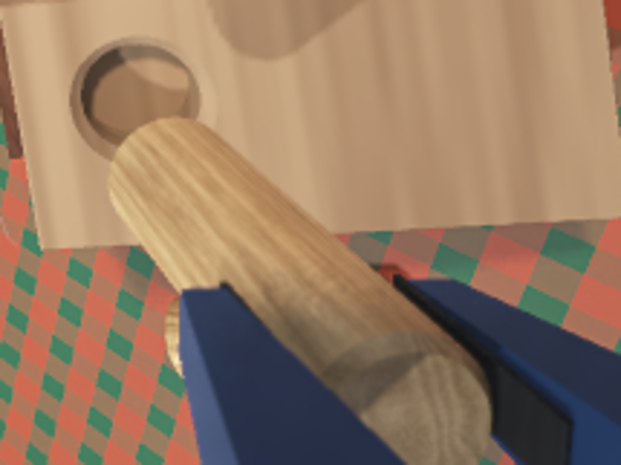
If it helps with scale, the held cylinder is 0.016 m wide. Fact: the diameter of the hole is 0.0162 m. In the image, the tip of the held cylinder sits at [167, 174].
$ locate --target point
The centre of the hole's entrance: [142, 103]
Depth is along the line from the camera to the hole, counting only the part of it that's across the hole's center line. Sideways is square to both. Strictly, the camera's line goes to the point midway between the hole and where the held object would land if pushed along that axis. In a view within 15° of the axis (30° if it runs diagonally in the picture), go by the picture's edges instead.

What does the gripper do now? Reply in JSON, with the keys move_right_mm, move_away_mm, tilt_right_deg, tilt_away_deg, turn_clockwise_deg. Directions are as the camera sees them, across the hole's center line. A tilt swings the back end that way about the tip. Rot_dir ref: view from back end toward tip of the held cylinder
{"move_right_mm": 1.1, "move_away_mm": -2.2, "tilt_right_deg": -12, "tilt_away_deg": -7, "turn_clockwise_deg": 0}
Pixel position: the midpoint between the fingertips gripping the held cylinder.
[308, 307]
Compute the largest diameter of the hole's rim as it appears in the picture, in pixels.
122
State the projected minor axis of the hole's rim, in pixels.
108
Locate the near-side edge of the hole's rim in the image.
[117, 52]
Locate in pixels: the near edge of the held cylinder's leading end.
[146, 127]
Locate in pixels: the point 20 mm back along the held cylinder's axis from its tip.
[261, 273]
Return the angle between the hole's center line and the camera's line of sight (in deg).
25
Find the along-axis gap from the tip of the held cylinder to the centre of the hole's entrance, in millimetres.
15.5
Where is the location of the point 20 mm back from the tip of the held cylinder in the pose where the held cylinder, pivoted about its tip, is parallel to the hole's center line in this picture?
[213, 269]
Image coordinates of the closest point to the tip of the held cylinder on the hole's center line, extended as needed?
[168, 155]
